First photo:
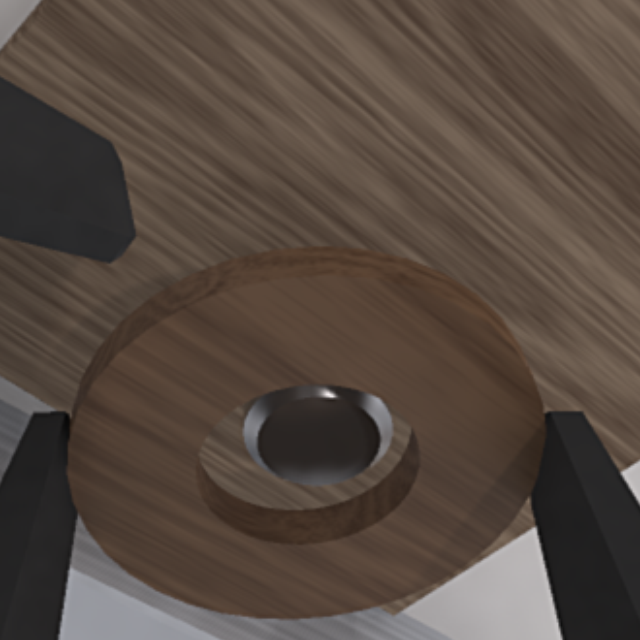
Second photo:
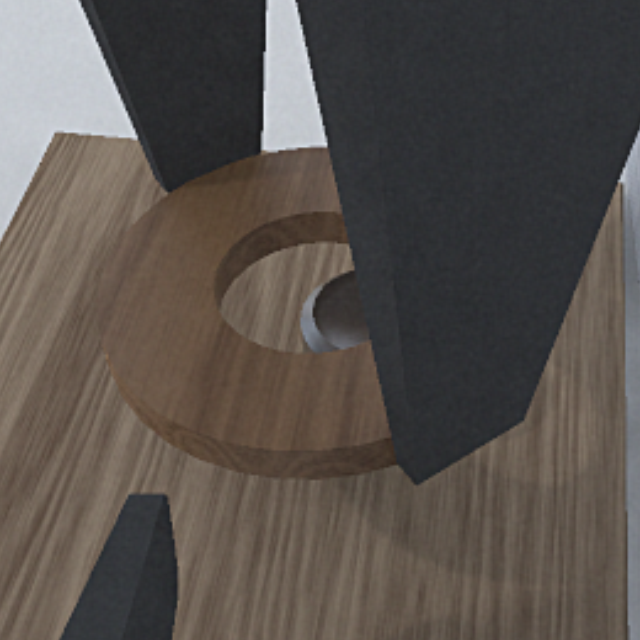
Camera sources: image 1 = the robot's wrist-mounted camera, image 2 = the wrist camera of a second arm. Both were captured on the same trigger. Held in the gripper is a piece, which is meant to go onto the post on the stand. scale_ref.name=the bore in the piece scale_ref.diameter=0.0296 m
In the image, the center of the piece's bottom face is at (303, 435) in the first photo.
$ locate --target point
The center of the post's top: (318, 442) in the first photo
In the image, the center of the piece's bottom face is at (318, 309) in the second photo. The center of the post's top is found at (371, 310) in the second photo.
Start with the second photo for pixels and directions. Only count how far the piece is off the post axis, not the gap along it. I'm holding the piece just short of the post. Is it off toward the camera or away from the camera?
It's off toward the camera.
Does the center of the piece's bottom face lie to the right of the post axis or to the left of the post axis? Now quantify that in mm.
8 mm left
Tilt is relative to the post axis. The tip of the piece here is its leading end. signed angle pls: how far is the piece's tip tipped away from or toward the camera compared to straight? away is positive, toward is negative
-3°
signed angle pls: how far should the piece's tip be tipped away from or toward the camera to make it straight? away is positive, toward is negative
+3°
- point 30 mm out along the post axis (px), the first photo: (329, 612)
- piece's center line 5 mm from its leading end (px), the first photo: (307, 462)
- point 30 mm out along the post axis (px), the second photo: (370, 166)
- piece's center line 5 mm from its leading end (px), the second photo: (316, 284)
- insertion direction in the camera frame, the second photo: [0.00, 0.67, 0.75]
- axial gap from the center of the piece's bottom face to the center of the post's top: 10 mm
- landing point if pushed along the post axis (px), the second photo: (321, 352)
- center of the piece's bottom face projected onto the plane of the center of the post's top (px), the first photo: (301, 386)
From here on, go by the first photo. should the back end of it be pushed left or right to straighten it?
left
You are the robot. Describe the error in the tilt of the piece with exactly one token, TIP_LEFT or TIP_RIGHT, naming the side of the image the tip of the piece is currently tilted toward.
TIP_LEFT
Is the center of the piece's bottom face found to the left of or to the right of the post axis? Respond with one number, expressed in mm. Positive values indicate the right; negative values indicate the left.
-2
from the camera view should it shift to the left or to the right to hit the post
to the right
